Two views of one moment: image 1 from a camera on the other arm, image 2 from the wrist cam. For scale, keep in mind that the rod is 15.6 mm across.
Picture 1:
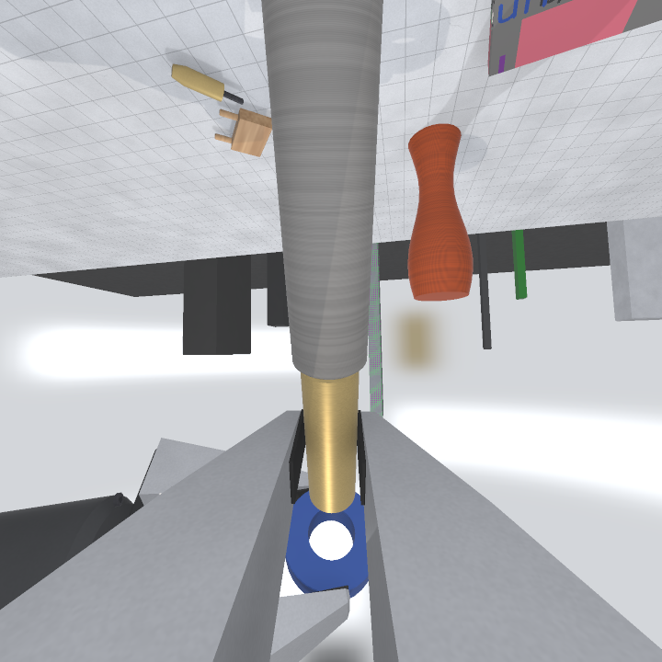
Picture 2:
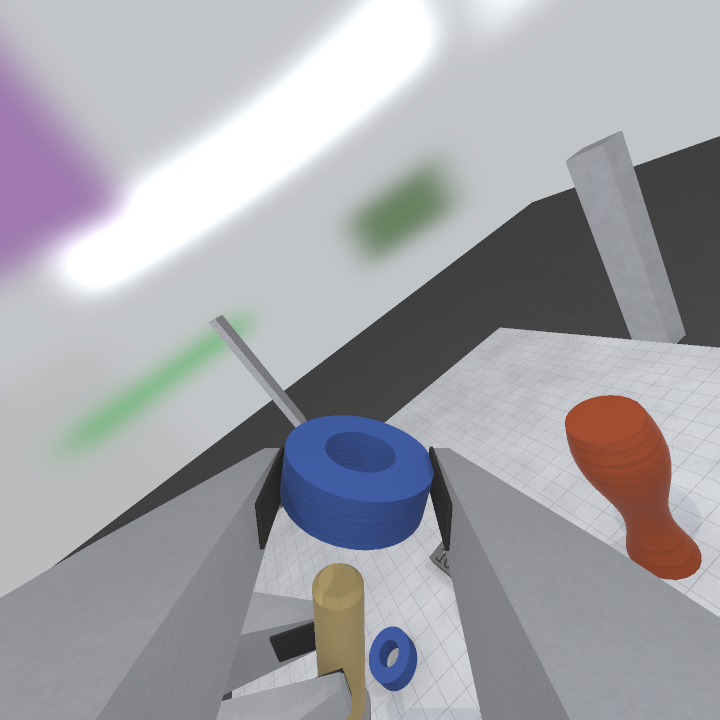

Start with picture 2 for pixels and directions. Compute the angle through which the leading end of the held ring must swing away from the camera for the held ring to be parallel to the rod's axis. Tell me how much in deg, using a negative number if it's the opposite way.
-1.3

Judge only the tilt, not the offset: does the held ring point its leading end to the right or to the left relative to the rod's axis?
left

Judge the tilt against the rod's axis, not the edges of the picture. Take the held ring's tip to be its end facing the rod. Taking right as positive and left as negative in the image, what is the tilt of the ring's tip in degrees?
-10.2°
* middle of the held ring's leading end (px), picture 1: (331, 532)
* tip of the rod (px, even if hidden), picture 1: (332, 494)
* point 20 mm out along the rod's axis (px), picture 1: (333, 529)
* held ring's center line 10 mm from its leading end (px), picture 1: (331, 541)
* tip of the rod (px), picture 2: (337, 579)
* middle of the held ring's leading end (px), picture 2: (352, 492)
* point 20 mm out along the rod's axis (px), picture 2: (335, 524)
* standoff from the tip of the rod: 30.7 mm
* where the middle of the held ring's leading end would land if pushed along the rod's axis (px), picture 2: (354, 579)
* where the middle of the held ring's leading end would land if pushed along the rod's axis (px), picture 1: (330, 481)
